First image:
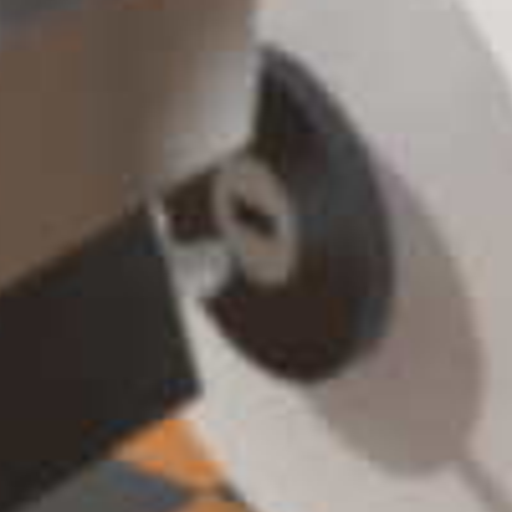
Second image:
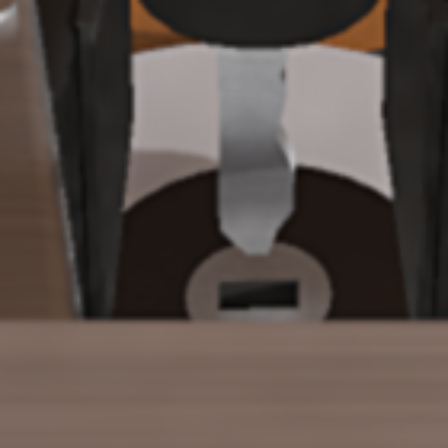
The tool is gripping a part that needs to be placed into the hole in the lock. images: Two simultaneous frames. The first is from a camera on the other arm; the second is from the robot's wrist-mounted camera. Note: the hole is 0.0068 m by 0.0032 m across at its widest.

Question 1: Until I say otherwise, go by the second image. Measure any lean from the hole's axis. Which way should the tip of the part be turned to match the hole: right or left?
Right
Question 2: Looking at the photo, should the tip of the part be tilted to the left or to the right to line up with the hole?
To the right.
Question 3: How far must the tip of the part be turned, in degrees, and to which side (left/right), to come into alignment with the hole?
3.2 degrees, right
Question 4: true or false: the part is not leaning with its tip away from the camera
false
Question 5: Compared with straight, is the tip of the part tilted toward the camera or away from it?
The tip is tilted 2.3° away from the camera.
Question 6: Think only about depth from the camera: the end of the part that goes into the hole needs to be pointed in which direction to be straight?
Toward the camera
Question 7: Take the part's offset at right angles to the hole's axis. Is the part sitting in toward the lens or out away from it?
out
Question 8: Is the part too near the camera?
No
